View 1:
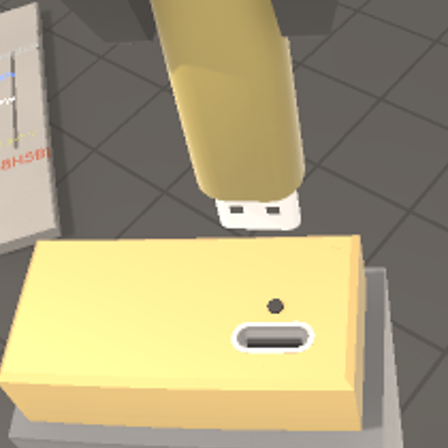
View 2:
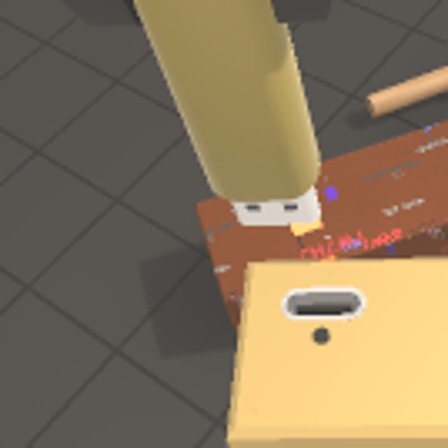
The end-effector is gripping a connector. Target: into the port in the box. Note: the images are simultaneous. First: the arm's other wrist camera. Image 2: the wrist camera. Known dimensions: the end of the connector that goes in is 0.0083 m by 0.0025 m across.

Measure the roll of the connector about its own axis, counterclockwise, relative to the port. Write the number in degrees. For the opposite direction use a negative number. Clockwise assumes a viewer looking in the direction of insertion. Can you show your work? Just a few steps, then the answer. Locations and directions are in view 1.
Across its tip, its midline runs from [221, 219] to [300, 222]
Matched to the port, that would run from [221, 220] to [300, 220]
So it's rolled about 2° clockwise
Final answer: -2
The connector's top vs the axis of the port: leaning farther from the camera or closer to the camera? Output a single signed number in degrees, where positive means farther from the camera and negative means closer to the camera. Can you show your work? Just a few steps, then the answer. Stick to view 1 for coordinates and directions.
If it were straight, the connector would be seen about 40° from end-on
It's seen about 39° from end-on
Its top leans 40 - 39 = 1° closer to the camera, so its tip points farther from the camera
Final answer: -1
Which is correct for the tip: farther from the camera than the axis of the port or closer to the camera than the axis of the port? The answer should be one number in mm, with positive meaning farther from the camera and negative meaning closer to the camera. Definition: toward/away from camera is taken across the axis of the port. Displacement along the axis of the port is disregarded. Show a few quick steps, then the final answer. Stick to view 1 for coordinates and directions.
View 1: tip at [260, 220], port at [272, 337]
View 2: tip at [279, 215], port at [323, 303]
Let g be the gap along the axis, d the offset away from view 1's camera, and s the offset to the right in view 1
s ≈ 2.3 mm
In view 1 it looks 11.6 mm out along the axis: 0.54 g + 0.84 d - 0.02 s = 11.6
In view 2 it looks 9.4 mm out along the axis: 0.5 g - 0.86 d - 0.07 s = 9.4
Solving: g = 20.4 mm, d = 0.7 mm
Final answer: 0.7
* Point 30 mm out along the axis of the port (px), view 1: [222, 170]
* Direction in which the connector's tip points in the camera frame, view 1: [0.04, 0.67, 0.75]
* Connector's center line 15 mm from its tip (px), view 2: [247, 117]
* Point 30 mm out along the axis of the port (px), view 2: [286, 143]
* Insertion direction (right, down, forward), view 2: [0.08, 0.62, 0.78]
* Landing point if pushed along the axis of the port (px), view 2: [306, 315]
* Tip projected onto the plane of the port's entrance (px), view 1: [289, 326]
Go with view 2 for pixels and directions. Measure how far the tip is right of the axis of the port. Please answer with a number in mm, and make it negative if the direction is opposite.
-2.3
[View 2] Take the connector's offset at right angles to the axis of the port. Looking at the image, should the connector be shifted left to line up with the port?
No
